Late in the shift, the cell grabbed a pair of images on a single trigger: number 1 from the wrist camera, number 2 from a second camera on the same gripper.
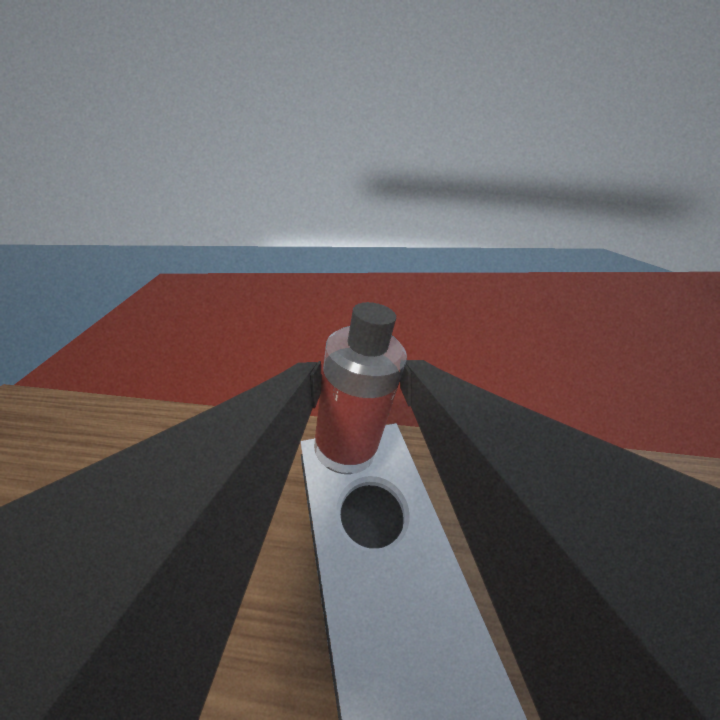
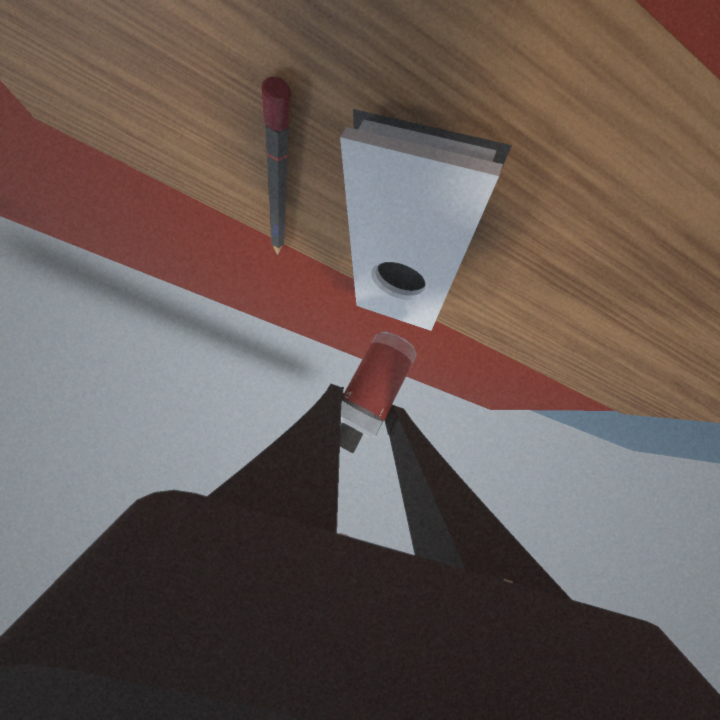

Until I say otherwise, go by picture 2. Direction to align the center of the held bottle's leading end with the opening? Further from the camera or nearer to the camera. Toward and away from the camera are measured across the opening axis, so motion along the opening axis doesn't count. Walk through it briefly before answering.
Picture 2: leading end at (397, 342), opening at (398, 282)
Picture 1: leading end at (344, 448), opening at (372, 510)
Let g be the gap along the axis, d the offset away from picture 2's camera, and s the offset to the right in picture 2
s ≈ 12.4 mm
In picture 2 it looks 33.4 mm out along the axis: 0.84 g + 0.54 d - 0.02 s = 33.4
In picture 1 it looks 20.9 mm out along the axis: 0.4 g + 0.84 d - 0.38 s = 20.9
Solving: g = 29.5 mm, d = 16.5 mm
Answer: Nearer
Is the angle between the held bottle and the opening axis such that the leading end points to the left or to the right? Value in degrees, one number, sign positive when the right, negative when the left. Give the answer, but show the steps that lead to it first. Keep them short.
Leading end at (397, 342)
50 mm back along its center line: (358, 416)
If it were straight, that would be at (367, 419)
The difference has a component of 9.2 px to the left
At about 1.77 px/mm, that's 9.2 / 1.77 = 5.2 mm
Its rear end leans asin(5.2 / 50) = 6° that way, so its leading end points to the right
Answer: 6
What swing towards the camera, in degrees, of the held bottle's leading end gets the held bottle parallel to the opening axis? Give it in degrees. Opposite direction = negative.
-2
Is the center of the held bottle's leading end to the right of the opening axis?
Yes
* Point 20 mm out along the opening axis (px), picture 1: (377, 490)
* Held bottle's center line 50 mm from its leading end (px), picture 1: (364, 361)
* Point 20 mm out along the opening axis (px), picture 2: (387, 310)
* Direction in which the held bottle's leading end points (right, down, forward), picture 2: [0.47, -0.85, 0.24]
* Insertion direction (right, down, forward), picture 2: [0.37, -0.88, 0.29]
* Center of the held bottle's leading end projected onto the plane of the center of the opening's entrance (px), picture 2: (412, 303)
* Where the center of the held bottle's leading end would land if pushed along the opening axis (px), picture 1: (342, 481)
